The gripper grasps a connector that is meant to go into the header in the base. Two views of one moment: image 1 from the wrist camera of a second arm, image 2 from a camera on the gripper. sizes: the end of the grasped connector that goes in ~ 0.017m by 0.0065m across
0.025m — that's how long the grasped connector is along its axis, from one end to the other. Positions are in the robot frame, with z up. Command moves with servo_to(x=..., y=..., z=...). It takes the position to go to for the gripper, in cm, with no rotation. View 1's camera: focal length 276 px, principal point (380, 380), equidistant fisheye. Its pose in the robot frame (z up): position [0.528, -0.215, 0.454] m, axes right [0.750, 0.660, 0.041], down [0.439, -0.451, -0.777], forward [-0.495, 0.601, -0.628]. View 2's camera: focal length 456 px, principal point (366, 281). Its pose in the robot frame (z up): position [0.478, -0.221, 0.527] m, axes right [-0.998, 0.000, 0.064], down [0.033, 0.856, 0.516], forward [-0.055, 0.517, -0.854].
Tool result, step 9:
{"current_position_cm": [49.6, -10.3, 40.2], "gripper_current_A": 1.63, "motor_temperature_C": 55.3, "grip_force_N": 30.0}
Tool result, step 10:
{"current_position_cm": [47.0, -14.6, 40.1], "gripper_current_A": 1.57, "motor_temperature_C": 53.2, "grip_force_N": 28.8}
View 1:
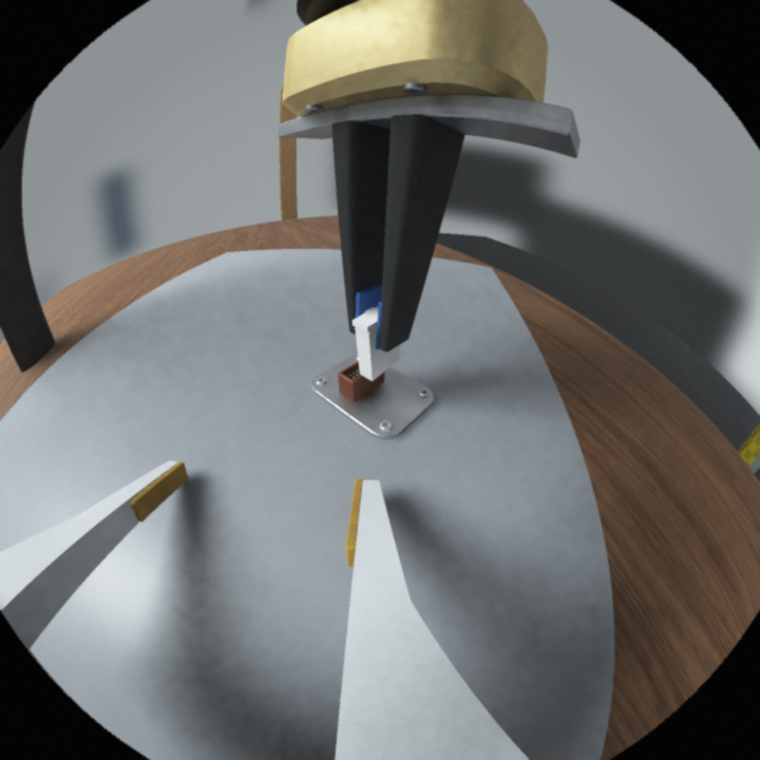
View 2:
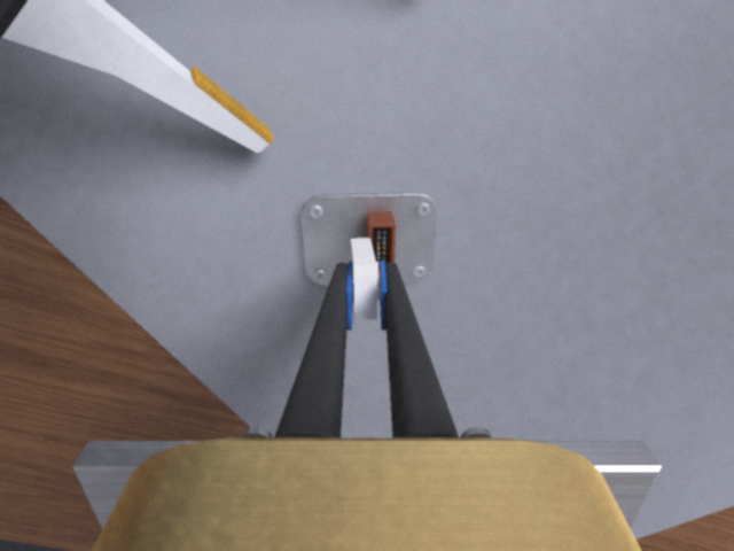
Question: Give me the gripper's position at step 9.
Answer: [49.6, -10.3, 40.2]
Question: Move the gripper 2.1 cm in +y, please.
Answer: servo_to(x=47.0, y=-12.5, z=40.1)
